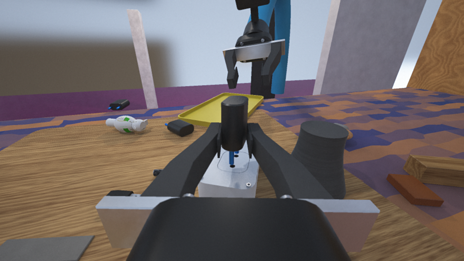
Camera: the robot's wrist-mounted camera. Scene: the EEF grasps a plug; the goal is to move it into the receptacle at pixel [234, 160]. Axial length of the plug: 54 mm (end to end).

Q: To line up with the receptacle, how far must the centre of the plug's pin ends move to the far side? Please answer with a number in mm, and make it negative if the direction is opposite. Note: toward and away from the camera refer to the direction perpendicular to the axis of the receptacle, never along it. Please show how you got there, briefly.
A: Lower end at (234, 158), receptacle at (234, 160)
Gap along the axis ≈ 16.0 mm
Pushed straight in, it lands at (234, 172)
Its miss has a component of 11.4 px to the near side
Scale that way ≈ 0.6 px/mm
Offset = 11.4 / 0.6 = 19.0 mm
So: 19.0
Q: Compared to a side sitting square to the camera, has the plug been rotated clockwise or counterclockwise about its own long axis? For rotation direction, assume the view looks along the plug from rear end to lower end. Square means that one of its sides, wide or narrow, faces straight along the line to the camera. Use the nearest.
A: clockwise
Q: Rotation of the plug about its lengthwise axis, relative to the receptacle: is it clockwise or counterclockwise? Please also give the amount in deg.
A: clockwise, 3 degrees
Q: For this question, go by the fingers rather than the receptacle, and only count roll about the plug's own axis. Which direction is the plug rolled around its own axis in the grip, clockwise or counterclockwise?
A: clockwise
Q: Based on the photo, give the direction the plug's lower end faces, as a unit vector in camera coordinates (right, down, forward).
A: [-0.01, 0.91, 0.40]
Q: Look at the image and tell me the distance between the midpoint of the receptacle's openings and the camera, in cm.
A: 18.7 cm
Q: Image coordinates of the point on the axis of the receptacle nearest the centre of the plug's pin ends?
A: (234, 147)
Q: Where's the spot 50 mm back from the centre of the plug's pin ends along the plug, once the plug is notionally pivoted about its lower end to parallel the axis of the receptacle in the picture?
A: (234, 105)
